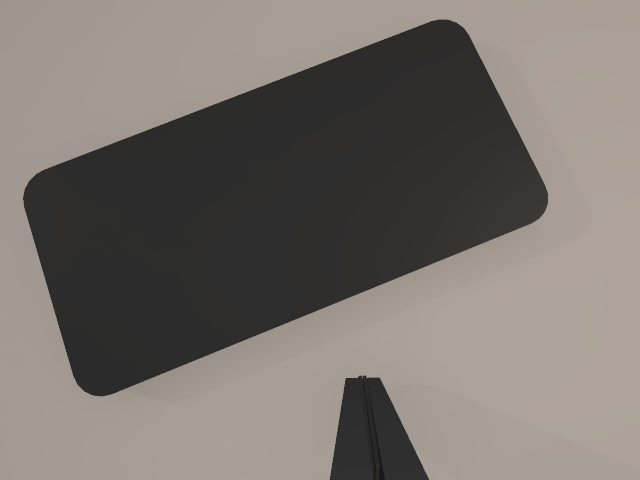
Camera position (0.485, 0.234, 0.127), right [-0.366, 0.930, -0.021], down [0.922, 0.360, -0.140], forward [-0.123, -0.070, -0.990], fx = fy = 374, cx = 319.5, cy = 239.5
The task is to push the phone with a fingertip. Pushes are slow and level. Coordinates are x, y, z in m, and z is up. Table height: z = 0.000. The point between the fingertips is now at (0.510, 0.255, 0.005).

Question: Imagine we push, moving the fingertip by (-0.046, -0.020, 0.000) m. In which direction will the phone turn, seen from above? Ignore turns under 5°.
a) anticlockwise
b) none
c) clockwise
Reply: a
